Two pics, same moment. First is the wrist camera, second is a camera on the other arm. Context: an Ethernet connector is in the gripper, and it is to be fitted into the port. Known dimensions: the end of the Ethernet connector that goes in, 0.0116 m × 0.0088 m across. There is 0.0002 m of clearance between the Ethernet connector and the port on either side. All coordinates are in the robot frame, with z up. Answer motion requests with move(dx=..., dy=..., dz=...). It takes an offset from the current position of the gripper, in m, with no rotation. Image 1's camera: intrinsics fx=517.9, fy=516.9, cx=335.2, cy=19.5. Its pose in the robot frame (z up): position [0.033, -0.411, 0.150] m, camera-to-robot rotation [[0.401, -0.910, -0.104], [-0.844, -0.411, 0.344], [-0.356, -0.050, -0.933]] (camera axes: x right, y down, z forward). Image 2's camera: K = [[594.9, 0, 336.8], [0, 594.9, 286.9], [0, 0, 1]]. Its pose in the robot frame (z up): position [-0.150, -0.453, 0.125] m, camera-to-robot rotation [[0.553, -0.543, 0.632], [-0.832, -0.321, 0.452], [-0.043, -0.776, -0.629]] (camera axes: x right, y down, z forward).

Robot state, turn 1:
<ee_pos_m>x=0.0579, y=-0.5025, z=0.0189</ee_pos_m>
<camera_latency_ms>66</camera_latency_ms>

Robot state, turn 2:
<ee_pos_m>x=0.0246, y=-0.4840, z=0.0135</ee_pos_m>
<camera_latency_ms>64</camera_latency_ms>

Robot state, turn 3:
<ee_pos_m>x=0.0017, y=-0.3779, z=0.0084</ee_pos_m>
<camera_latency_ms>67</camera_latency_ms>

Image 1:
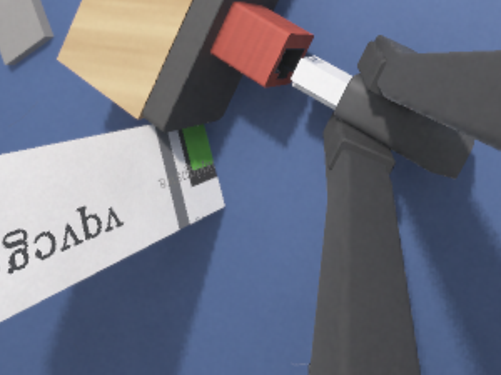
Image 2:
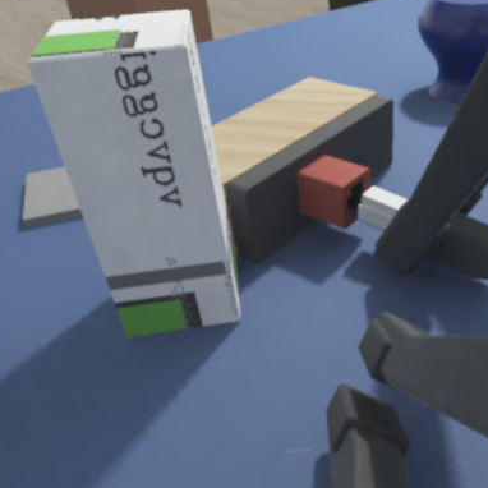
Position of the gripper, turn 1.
x=0.0579, y=-0.5025, z=0.0189
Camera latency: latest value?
67 ms
